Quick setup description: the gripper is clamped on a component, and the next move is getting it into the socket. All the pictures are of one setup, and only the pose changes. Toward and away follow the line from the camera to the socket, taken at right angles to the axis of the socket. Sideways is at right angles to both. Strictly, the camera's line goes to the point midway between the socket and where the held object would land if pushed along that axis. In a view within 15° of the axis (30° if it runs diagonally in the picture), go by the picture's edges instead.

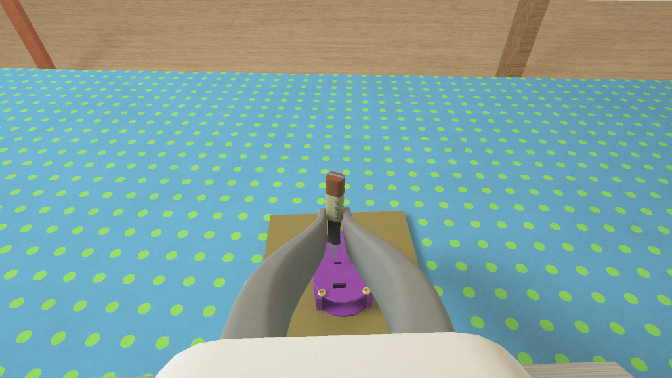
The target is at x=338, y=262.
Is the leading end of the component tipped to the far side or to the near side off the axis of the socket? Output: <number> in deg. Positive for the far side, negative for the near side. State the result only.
-1
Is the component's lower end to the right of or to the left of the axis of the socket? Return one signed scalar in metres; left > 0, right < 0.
+0.0026
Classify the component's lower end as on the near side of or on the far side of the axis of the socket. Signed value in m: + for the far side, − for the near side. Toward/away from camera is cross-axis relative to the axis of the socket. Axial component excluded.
-0.0018

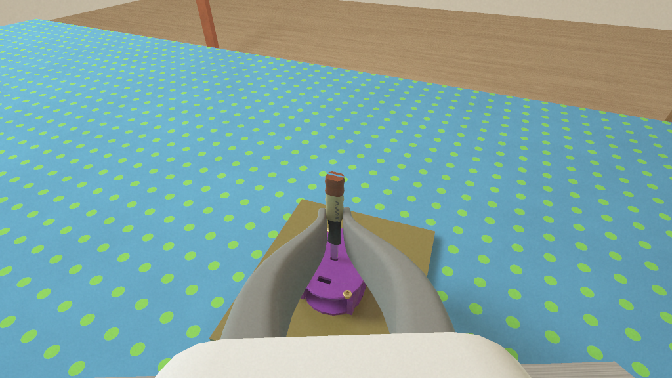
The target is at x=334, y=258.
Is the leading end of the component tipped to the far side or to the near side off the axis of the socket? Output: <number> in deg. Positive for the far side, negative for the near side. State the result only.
0
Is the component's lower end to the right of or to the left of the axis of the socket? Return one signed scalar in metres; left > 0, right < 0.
-0.0001
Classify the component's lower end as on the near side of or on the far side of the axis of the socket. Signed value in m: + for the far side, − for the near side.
0.0000

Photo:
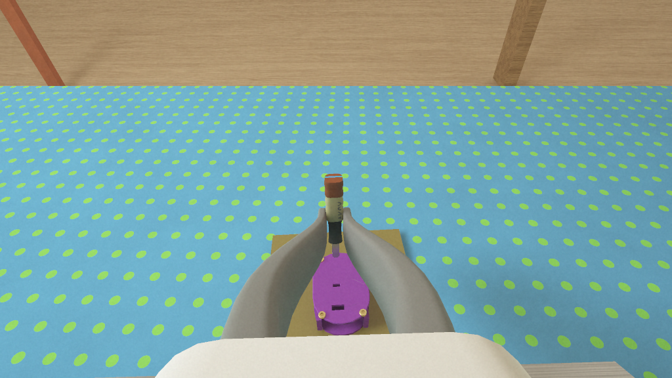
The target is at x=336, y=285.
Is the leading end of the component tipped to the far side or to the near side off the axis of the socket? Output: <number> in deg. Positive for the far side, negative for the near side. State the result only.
0
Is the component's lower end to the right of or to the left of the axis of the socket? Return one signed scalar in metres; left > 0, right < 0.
-0.0001
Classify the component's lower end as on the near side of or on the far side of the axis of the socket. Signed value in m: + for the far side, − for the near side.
-0.0001

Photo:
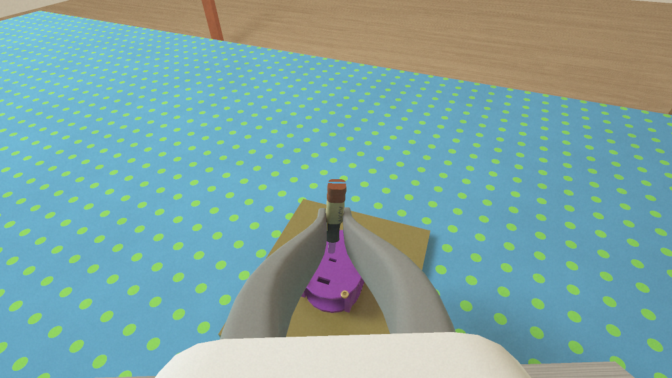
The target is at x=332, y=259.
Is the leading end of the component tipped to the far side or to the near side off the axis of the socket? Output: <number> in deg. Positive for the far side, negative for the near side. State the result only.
+6
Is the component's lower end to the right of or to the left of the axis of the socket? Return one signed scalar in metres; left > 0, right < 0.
+0.0007
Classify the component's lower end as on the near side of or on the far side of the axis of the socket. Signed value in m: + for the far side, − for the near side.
-0.0030

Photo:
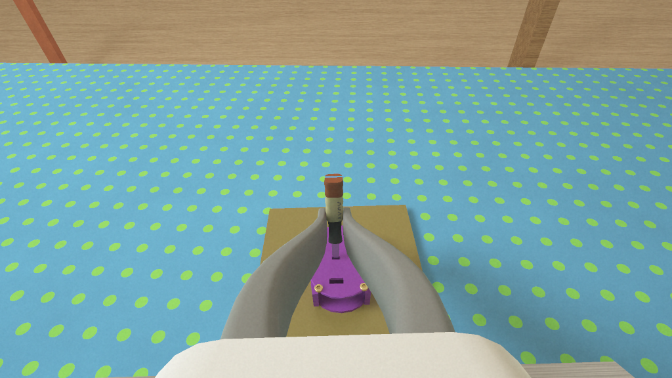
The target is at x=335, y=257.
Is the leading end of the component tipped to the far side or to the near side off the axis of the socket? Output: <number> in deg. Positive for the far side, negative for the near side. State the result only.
0
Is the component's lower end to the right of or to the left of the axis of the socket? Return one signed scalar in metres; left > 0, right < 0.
0.0000
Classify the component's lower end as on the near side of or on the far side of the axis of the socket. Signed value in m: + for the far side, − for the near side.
0.0000

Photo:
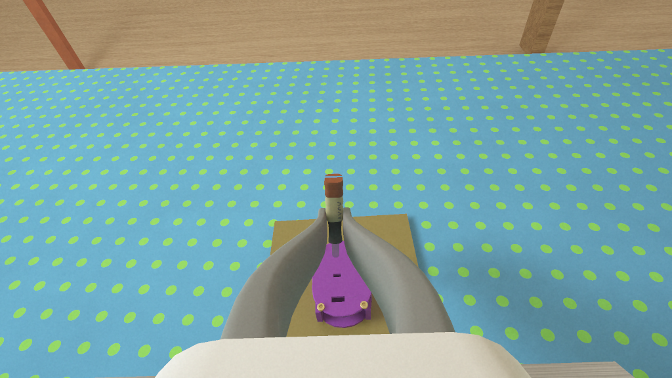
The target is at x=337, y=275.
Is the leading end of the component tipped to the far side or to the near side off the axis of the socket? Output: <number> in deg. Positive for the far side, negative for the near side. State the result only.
-4
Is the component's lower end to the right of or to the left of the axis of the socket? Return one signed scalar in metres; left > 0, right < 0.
-0.0004
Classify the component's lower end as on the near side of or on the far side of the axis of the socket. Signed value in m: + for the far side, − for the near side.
+0.0027

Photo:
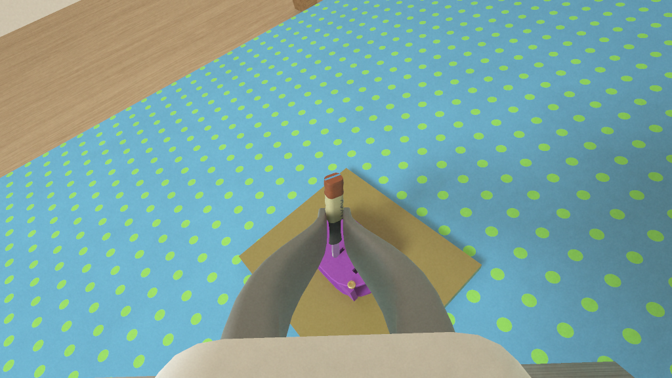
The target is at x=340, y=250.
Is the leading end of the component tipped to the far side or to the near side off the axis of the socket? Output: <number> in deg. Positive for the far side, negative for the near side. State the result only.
-5
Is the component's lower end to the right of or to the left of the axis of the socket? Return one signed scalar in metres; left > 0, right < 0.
+0.0042
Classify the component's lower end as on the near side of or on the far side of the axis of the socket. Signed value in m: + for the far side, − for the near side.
-0.0026

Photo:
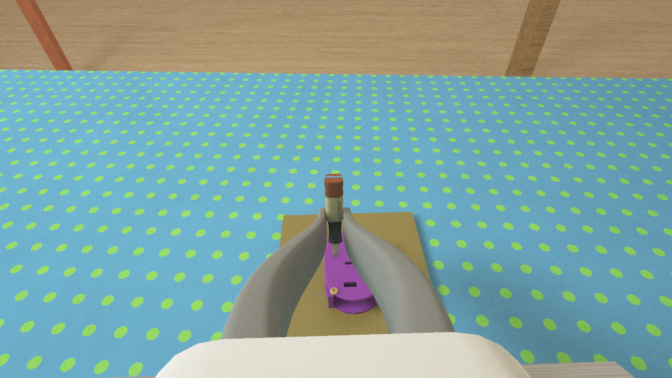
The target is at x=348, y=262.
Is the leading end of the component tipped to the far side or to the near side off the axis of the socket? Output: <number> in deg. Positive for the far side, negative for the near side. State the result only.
0
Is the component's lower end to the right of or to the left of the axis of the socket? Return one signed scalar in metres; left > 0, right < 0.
+0.0077
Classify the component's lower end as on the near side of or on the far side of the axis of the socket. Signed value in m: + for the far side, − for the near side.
-0.0068
